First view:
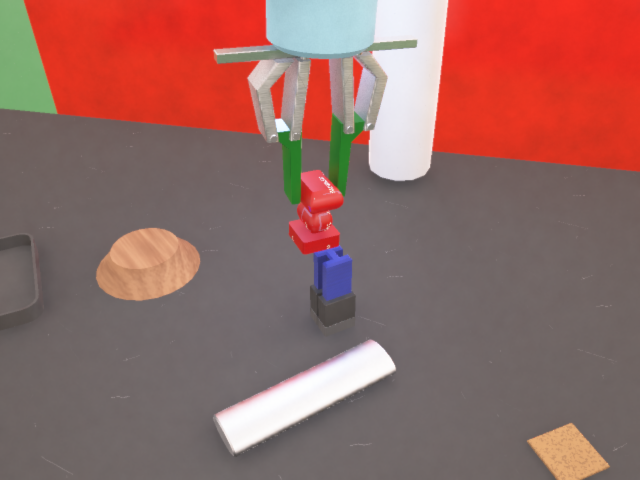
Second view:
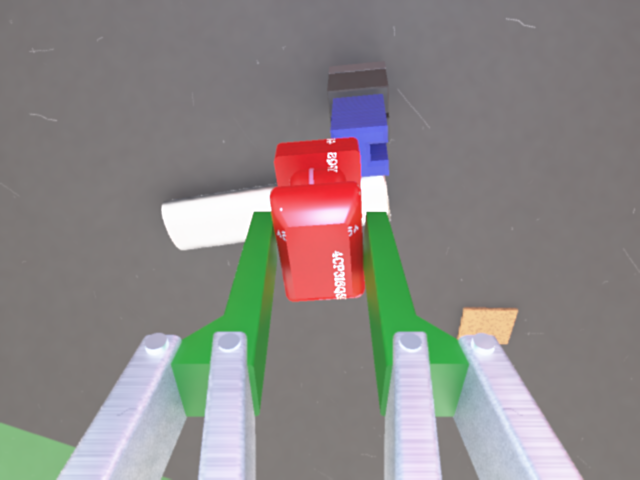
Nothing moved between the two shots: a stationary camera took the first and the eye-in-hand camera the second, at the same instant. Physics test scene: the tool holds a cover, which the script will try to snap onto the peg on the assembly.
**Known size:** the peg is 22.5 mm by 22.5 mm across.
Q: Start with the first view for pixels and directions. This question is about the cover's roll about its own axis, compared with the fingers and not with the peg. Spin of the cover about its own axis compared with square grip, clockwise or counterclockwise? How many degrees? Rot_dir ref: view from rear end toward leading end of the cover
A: counterclockwise, 5 degrees

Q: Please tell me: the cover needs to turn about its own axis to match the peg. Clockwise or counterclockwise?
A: counterclockwise

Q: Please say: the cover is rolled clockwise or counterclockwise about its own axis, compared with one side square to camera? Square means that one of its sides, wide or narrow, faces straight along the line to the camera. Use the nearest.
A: counterclockwise

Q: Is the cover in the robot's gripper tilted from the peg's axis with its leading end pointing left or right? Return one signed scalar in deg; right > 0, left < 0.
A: -3

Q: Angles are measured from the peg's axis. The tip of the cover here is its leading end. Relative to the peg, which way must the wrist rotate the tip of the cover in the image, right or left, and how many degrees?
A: Right, 3 degrees

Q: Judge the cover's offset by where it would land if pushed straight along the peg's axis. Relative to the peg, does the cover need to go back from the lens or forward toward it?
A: Back from the lens, 5.0 mm.

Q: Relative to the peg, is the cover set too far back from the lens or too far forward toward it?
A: Too far forward toward the lens, 5.0 mm.
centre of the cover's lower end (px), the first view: (313, 240)
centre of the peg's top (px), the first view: (332, 254)
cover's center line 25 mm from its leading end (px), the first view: (314, 212)
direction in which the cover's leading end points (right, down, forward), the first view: [-0.03, 0.81, 0.58]
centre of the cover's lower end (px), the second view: (320, 175)
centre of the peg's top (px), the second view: (360, 155)
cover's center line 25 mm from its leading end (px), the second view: (320, 212)
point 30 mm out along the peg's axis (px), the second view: (361, 194)
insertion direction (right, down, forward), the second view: [0.05, -0.61, 0.79]
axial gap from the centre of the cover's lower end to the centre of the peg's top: 17.9 mm
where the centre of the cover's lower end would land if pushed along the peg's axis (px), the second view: (322, 153)
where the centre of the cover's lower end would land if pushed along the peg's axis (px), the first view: (313, 258)

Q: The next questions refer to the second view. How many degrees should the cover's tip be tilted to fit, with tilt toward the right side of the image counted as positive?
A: 3°

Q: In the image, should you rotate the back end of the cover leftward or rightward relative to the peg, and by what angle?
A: Leftward, 3°
